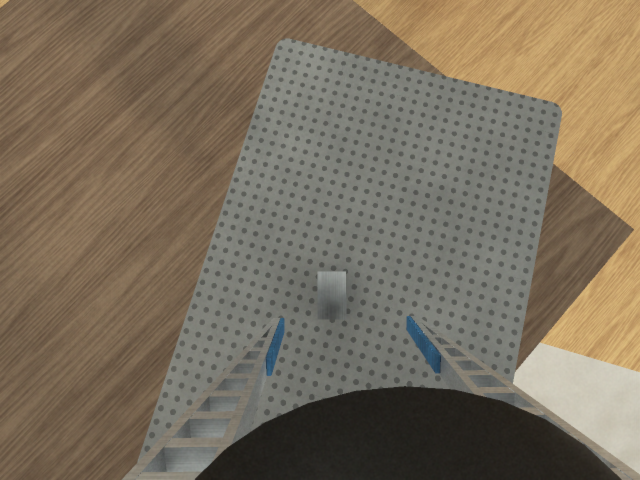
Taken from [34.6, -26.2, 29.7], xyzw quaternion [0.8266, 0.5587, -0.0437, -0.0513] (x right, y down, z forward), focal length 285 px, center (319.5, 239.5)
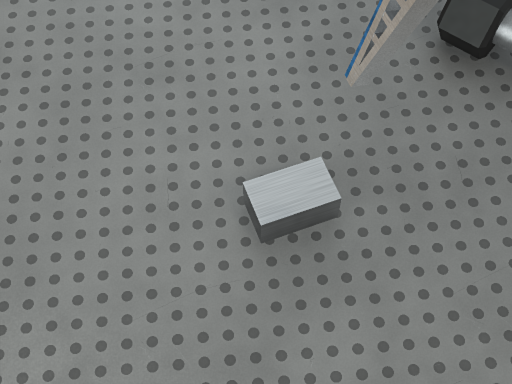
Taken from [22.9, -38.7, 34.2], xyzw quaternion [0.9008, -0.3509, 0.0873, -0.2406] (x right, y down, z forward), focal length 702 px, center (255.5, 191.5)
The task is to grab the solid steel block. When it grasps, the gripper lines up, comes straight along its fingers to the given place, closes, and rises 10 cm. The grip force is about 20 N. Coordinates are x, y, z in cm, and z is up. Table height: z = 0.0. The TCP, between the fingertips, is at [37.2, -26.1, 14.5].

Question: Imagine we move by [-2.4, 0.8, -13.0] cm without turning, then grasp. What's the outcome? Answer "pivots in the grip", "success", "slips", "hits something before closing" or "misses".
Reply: success

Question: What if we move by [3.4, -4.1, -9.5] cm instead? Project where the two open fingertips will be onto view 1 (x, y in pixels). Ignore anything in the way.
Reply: [269, 364] and [345, 363]

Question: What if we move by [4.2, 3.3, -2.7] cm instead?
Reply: [367, 362] and [473, 361]
